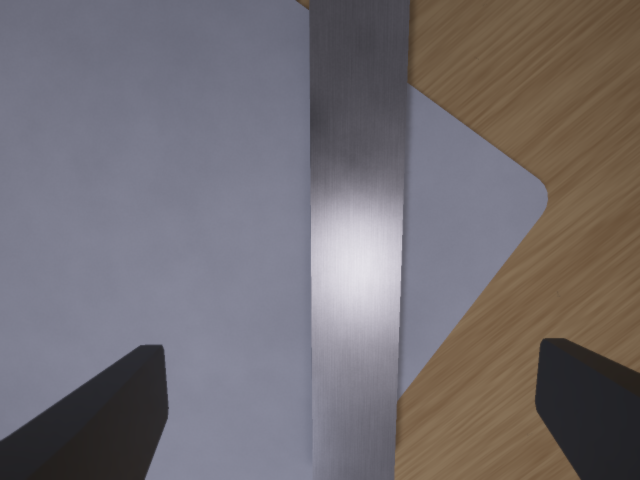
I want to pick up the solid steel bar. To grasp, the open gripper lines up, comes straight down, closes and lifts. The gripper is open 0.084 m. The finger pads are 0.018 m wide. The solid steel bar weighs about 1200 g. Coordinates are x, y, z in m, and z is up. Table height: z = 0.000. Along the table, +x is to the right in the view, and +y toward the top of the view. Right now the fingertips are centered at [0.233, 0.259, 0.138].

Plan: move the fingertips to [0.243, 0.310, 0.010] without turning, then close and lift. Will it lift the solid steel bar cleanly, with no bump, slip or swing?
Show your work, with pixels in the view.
Open fingertips: [258, 136] and [445, 135]
Their height above the table: 0.010 m
Way in: clear.
The fingers overlap it by 0.007 m from their tips.
Width at the pads: 0.041 m
Once gripped, the pads press on it head-on.
Weight: about 1200 g
Center of mass: [354, 262], 0.059 m horizontally from the middle of where it's gripped
That's more twist than the pads can resist.
Answer: No.

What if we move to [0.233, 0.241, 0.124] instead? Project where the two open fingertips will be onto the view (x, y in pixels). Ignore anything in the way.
[185, 416] and [507, 410]
